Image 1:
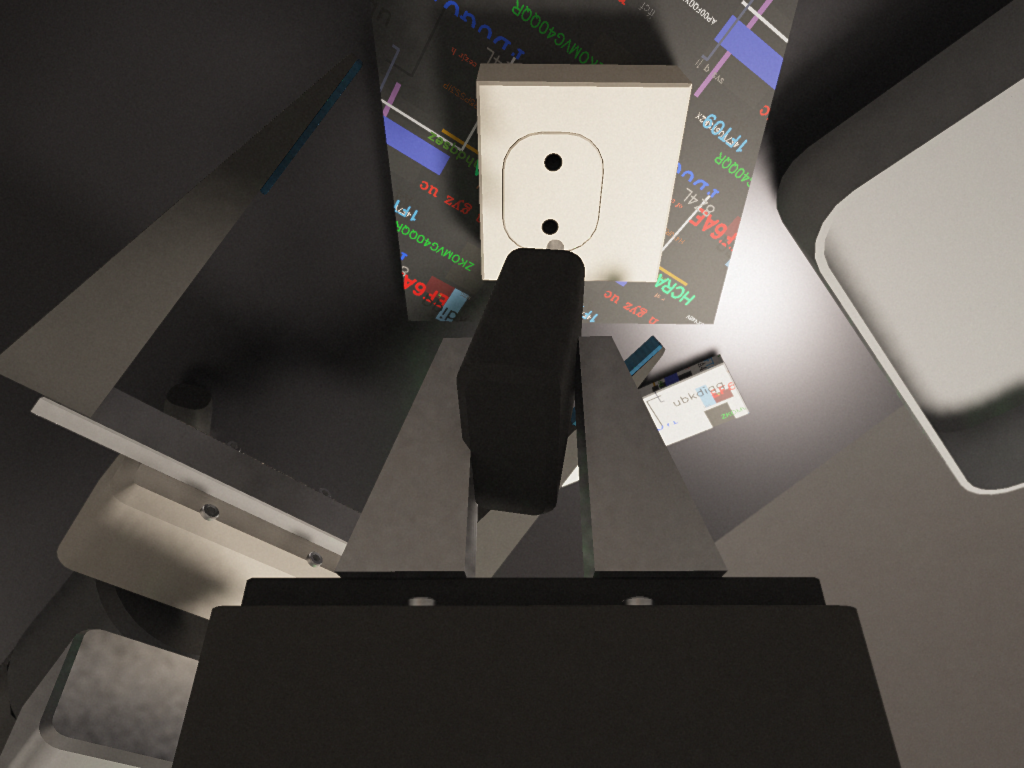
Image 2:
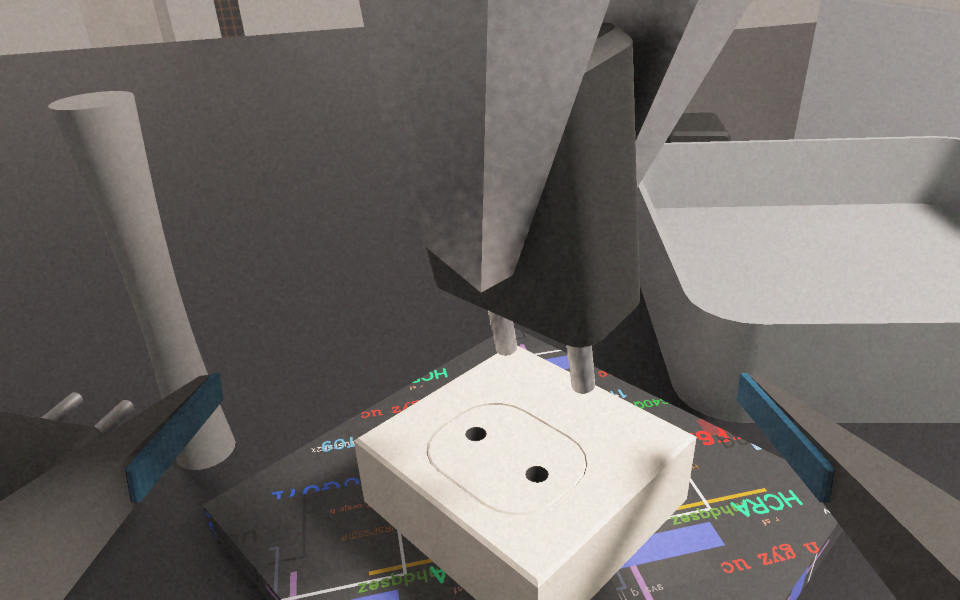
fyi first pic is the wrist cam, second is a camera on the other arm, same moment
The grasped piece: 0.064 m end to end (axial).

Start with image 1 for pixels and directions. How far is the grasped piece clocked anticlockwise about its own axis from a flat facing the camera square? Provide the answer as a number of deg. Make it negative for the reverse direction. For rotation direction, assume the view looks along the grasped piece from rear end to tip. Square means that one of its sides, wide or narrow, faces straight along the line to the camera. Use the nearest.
12

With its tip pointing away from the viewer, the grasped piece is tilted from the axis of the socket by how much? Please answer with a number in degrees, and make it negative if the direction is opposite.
1

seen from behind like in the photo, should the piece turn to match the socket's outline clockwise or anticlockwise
clockwise

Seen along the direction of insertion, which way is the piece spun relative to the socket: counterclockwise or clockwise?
It's spun counterclockwise.

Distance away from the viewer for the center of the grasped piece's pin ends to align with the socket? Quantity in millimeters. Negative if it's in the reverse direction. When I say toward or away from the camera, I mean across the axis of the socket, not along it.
-11
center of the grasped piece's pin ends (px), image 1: [555, 280]
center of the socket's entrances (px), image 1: [551, 195]
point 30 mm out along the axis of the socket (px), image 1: [556, 243]
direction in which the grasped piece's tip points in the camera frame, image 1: [0.19, -0.62, 0.76]
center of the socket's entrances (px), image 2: [505, 453]
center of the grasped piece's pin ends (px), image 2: [543, 367]
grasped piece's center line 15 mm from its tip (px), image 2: [534, 307]
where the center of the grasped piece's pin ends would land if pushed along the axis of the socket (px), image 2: [542, 476]
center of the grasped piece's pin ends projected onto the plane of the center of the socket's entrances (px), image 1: [551, 231]

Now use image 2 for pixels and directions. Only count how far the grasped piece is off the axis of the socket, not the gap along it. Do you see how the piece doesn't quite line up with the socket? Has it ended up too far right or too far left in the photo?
It's ended up too far right.

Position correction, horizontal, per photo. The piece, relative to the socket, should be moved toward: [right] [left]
Left
